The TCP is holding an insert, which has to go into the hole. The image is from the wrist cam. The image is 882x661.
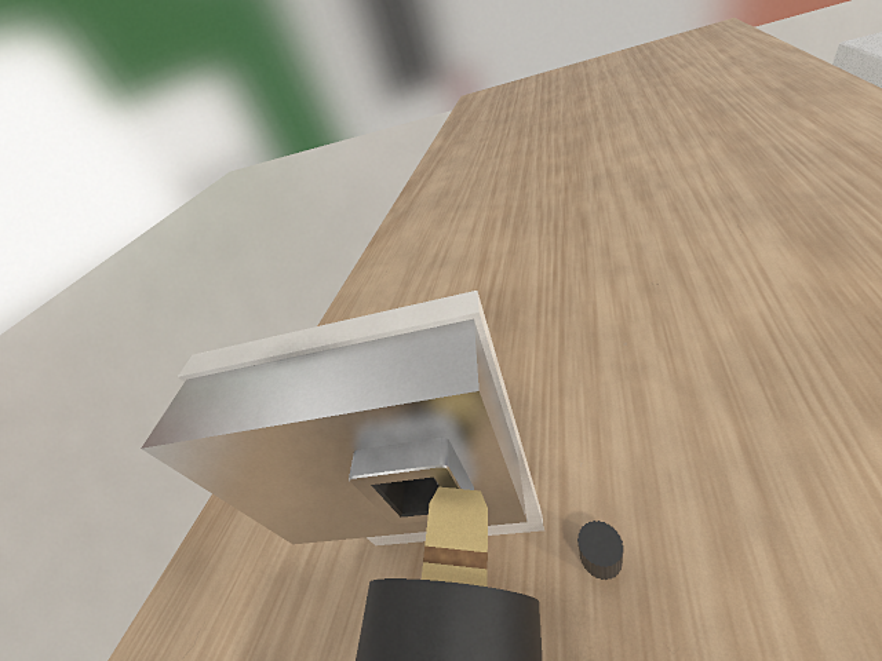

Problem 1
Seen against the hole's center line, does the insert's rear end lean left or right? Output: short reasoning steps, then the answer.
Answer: Tip at [458, 497]
20 mm back along its center line: [452, 596]
If it were straight, that would be at [460, 595]
The difference has a component of 7.4 px left
At about 4.83 px/mm, that's 7.4 / 4.83 = 1.5 mm
Its rear end leans asin(1.5 / 20) = 4° that way, so its tip points right
So: Left

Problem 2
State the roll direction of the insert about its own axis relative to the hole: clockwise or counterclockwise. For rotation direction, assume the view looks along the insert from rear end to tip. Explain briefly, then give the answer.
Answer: Across its tip, its midline runs from [439, 495] to [478, 499]
Matched to the hole, that would run from [440, 496] to [478, 497]
So it's rolled about 17° clockwise
So: Clockwise

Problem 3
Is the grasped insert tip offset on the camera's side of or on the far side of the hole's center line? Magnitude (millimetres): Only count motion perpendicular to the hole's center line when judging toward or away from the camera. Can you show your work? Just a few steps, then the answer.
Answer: Tip at [458, 497], hole at [415, 498]
Gap along the axis ≈ 1.4 mm
Pushed straight in, it lands at [458, 491]
Its miss has a component of 8.6 px towards the camera
Scale that way ≈ 1.75 px/mm
Offset = 8.6 / 1.75 = 4.9 mm
So: Camera's side, 4.9 mm

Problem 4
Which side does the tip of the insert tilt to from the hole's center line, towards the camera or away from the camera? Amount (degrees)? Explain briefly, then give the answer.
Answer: Tip at [458, 497]
20 mm back along its center line: [452, 596]
If it were straight, that would be at [460, 595]
The difference has a component of 3.5 px away from the camera
At about 1.26 px/mm, that's 3.5 / 1.26 = 2.8 mm
Its rear end leans asin(2.8 / 20) = 8° that way, so its tip points towards the camera
So: Towards, 8°

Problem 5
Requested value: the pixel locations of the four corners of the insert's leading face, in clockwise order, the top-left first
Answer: [438, 486], [480, 490], [476, 506], [439, 502]

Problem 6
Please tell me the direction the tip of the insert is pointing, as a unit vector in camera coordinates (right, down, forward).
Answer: [0.09, -0.77, 0.63]
